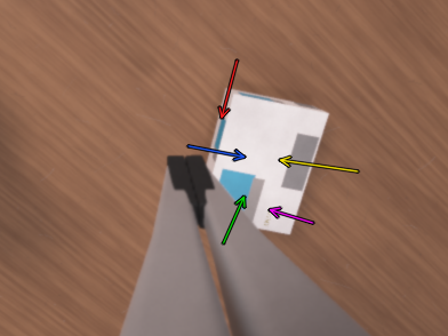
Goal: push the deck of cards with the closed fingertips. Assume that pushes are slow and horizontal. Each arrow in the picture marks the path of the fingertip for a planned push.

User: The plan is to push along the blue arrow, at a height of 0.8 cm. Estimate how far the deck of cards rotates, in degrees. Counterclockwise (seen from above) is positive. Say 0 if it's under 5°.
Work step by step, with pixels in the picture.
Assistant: The push goes from (188, 146) to (244, 156).
In the picture, it goes mostly right.
The center of mass is at (257, 160).
The push's line passes through the center of mass.
Pushing right, through the center of mass, slides it with almost no turn.
Answer: 0
